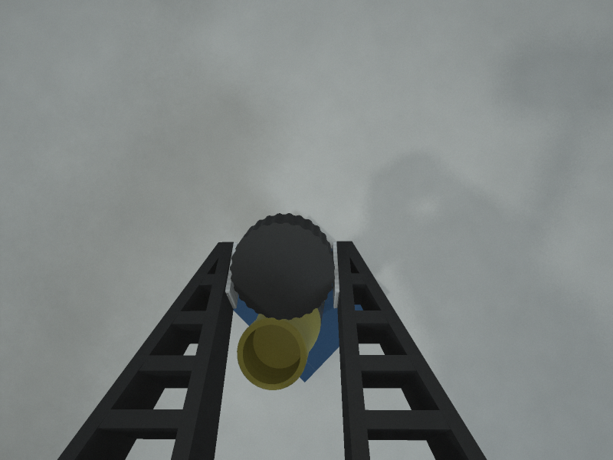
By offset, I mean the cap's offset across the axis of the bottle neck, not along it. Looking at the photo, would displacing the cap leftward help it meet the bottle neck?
Yes
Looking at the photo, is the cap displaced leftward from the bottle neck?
No
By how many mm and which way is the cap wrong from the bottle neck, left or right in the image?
6.1 mm right
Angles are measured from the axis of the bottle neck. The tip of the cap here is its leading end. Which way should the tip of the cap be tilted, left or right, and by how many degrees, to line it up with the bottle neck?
Right, 4 degrees
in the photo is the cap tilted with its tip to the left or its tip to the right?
left
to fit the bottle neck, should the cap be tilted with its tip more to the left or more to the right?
right
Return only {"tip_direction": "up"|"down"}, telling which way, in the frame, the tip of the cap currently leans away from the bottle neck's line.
{"tip_direction": "up"}
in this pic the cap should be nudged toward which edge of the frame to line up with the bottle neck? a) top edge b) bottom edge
b
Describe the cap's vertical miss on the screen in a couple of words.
Too far up
